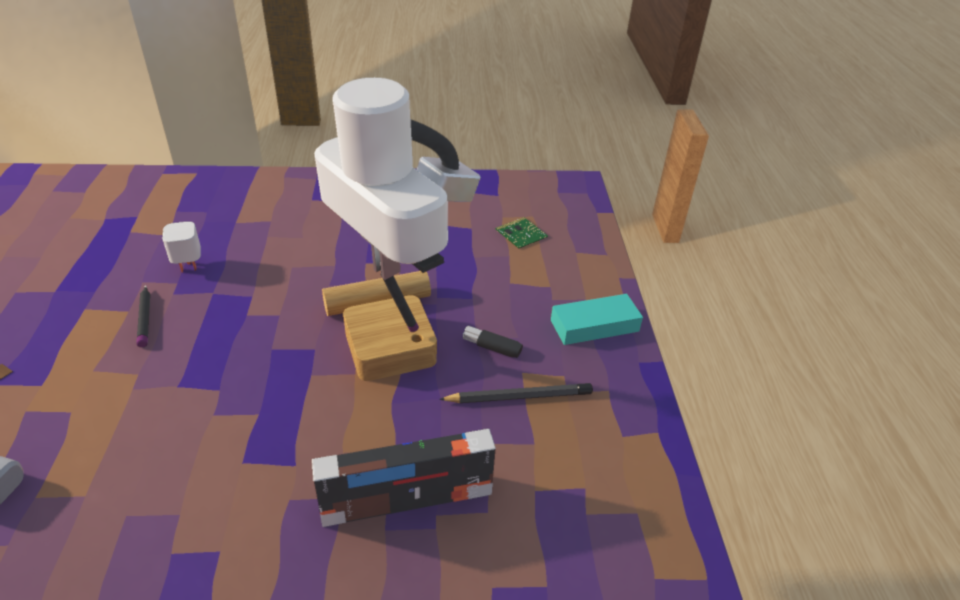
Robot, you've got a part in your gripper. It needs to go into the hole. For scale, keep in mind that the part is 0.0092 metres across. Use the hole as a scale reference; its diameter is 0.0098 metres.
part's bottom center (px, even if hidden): [414, 329]
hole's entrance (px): [416, 337]
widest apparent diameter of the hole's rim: 11 px
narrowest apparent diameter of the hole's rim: 8 px
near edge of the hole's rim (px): [417, 341]
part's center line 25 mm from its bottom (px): [405, 310]
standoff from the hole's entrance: 0.85 cm
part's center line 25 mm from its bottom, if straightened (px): [413, 307]
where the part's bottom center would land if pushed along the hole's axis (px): [414, 336]

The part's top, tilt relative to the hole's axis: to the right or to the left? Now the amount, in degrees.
left, 17.5°

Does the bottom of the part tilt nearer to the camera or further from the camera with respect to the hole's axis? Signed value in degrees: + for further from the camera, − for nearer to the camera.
+4.7

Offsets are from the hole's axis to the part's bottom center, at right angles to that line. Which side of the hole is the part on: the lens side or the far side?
the far side

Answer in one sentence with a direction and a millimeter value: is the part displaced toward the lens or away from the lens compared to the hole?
It is displaced 2.4 mm away from the lens.
